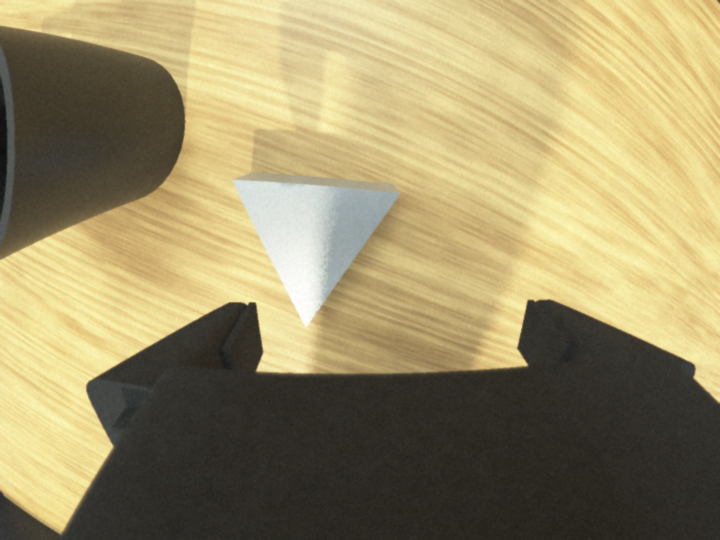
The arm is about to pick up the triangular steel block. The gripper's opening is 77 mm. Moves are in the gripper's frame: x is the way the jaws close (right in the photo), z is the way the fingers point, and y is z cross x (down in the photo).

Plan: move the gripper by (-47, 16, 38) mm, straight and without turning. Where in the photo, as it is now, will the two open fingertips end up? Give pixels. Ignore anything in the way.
(182, 312) and (363, 315)

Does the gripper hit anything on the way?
No

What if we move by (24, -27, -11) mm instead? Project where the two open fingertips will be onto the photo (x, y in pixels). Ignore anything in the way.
(337, 248) and (624, 251)

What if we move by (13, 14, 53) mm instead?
(323, 293) and (496, 291)

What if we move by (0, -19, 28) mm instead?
(274, 237) and (498, 237)

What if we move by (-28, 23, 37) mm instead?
(224, 330) and (410, 332)
